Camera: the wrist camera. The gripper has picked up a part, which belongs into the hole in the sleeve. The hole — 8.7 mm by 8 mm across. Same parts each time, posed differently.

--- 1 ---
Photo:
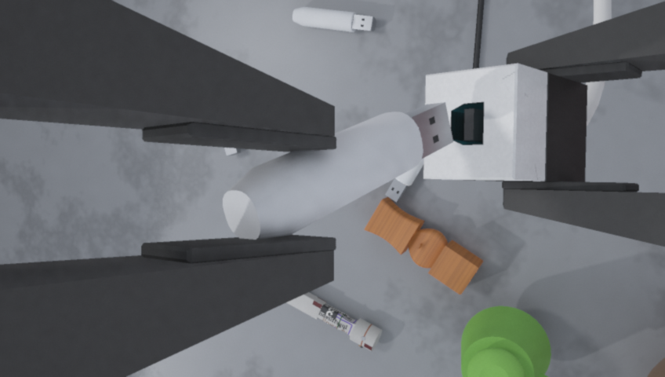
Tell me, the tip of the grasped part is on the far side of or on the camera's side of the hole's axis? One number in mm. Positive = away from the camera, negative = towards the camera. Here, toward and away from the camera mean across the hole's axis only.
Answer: 2
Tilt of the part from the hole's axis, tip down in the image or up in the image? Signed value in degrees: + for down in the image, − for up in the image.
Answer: -19
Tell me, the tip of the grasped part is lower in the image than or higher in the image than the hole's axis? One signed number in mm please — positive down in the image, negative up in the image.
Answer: 1
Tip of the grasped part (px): [434, 123]
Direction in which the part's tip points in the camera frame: [0.65, -0.33, 0.68]

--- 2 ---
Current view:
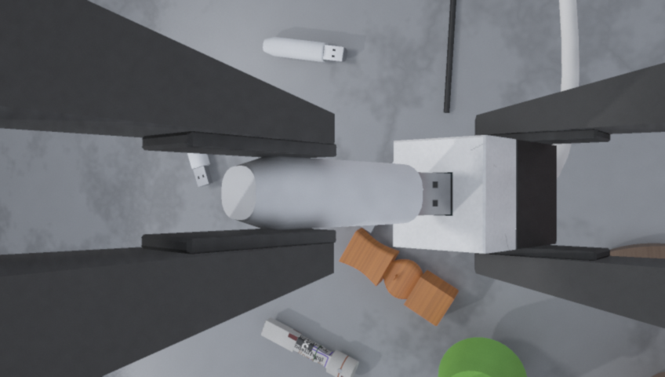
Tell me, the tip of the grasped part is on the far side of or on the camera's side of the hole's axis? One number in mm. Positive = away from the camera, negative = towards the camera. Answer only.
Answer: 0
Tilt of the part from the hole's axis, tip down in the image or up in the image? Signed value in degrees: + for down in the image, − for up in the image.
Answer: 0
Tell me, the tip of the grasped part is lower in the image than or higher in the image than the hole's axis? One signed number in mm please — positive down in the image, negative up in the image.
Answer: 0
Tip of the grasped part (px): [435, 193]
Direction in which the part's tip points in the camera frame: [0.67, 0.01, 0.75]

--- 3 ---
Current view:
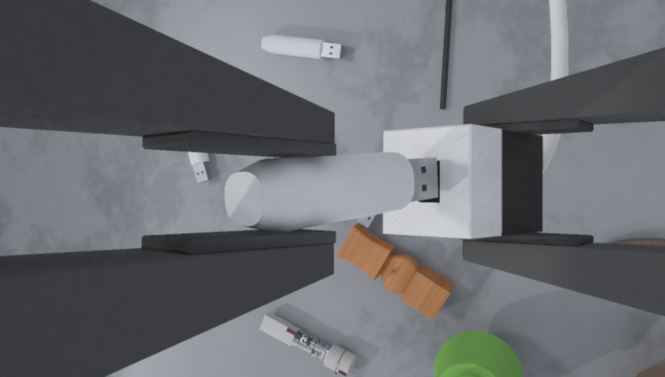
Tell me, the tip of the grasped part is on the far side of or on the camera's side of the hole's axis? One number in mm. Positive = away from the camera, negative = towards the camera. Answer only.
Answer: -1
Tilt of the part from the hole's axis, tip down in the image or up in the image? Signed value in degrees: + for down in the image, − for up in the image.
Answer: -5
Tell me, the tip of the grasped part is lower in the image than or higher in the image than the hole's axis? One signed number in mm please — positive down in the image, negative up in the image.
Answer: -1
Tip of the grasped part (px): [422, 177]
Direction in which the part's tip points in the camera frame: [0.60, -0.07, 0.80]

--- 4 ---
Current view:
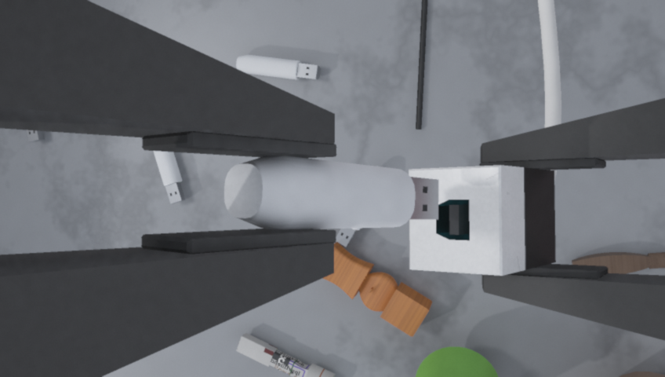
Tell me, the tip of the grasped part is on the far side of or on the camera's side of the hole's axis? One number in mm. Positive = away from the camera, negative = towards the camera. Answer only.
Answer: 1
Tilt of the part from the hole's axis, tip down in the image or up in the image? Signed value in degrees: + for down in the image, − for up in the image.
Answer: 1
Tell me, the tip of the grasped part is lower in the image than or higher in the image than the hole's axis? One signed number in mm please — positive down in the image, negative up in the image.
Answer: -4
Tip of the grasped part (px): [423, 199]
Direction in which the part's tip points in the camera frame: [0.61, 0.04, 0.79]

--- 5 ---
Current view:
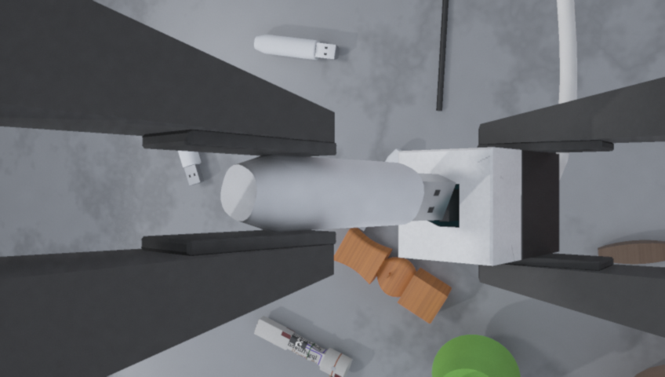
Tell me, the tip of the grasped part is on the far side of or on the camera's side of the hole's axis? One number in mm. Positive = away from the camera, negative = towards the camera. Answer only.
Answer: 1
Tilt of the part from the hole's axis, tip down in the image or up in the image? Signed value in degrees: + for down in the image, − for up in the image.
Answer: 1
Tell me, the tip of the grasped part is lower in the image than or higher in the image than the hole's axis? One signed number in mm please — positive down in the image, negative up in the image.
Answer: -2
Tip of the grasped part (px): [435, 193]
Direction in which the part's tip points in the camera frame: [0.67, 0.01, 0.75]

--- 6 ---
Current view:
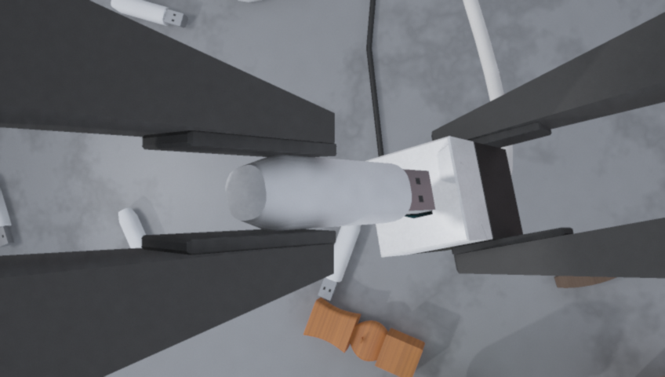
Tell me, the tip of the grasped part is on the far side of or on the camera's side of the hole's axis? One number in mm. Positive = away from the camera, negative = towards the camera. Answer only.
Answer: -5
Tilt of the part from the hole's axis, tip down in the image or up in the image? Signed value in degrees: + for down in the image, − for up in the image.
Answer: -1
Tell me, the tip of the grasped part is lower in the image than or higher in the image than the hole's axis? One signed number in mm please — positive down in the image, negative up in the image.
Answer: -1
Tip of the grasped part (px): [417, 193]
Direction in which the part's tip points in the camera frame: [0.58, 0.01, 0.82]

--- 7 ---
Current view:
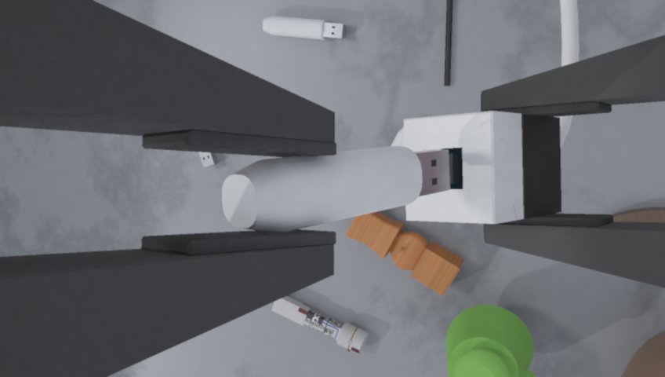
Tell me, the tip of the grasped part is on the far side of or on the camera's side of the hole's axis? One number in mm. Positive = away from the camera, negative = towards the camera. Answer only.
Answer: -1
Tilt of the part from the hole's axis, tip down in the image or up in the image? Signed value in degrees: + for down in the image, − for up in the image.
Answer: -4
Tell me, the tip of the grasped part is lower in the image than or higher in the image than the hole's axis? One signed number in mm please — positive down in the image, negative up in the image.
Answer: 0
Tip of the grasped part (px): [434, 169]
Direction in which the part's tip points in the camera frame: [0.66, -0.11, 0.74]

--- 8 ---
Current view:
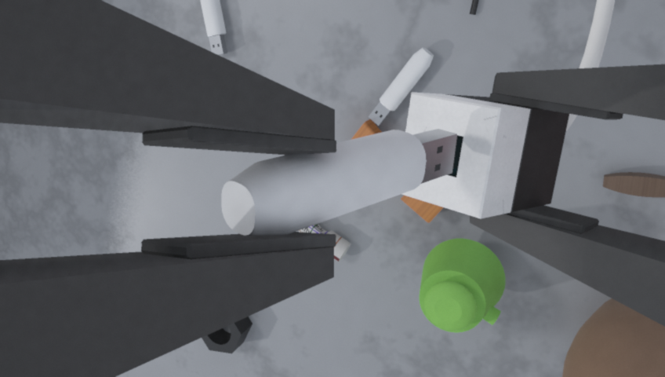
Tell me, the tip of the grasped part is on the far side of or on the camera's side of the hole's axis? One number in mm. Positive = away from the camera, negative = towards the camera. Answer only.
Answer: -3
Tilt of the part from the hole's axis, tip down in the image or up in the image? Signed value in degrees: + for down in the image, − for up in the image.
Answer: -8
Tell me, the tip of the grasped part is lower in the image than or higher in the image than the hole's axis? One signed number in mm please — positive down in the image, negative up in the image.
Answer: -1
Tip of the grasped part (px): [439, 148]
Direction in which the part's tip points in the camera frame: [0.68, -0.21, 0.70]
